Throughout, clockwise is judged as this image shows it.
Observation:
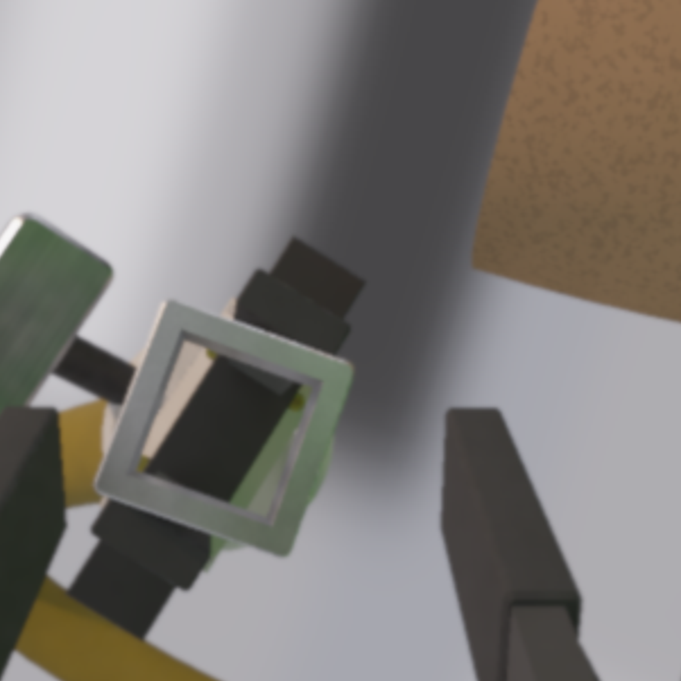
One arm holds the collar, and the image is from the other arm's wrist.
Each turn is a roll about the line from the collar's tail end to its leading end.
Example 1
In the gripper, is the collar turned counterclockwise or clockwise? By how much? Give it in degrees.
12° counterclockwise
